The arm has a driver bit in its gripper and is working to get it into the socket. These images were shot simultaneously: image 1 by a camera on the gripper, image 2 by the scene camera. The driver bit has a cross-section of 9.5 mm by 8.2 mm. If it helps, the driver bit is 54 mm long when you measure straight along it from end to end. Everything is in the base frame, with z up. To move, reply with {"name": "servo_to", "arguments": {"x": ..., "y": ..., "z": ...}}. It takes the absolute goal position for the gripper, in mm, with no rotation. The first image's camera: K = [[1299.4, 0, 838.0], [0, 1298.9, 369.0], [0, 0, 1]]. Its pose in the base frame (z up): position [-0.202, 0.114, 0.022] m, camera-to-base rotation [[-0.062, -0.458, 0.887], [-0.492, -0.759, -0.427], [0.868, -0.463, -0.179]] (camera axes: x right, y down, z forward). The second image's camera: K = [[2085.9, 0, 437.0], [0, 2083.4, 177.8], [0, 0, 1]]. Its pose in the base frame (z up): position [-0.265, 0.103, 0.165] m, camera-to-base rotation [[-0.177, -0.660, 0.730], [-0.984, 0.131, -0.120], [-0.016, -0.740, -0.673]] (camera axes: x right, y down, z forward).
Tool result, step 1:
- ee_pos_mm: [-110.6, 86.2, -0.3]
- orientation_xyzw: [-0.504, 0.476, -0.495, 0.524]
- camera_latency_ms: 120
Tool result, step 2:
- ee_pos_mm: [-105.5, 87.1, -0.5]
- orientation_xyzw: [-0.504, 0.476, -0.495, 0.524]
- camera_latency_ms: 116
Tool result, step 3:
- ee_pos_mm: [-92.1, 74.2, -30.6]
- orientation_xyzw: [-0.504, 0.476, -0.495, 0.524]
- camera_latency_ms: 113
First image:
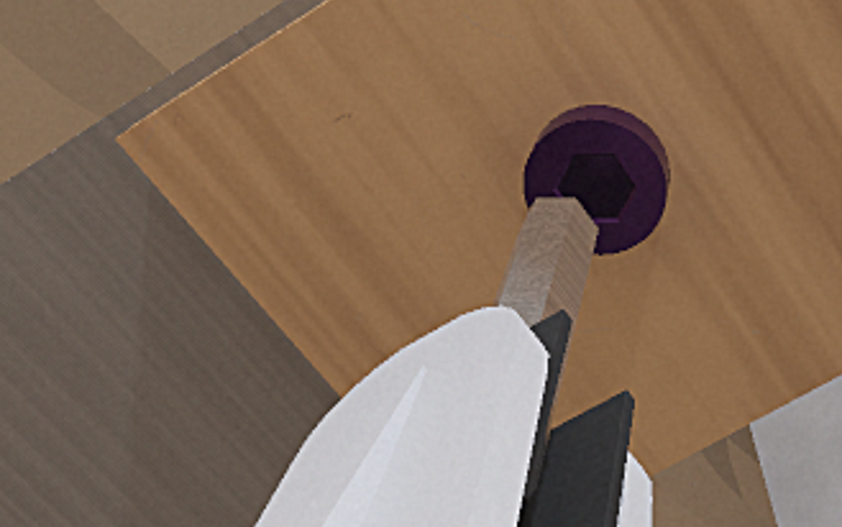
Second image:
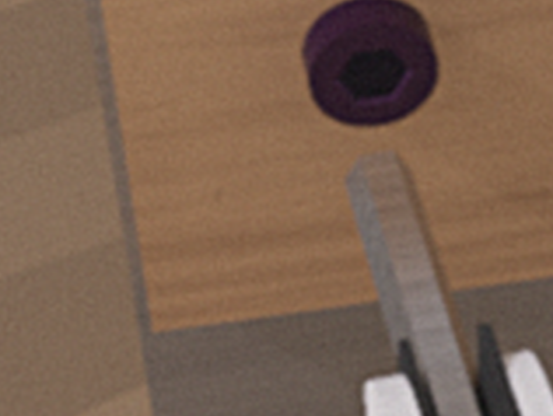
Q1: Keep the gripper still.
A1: {"name": "servo_to", "arguments": {"x": -92.1, "y": 74.2, "z": -30.6}}
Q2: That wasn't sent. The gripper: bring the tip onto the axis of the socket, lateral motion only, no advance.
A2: {"name": "servo_to", "arguments": {"x": -92.1, "y": 71.5, "z": -29.7}}
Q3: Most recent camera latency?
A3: 113 ms
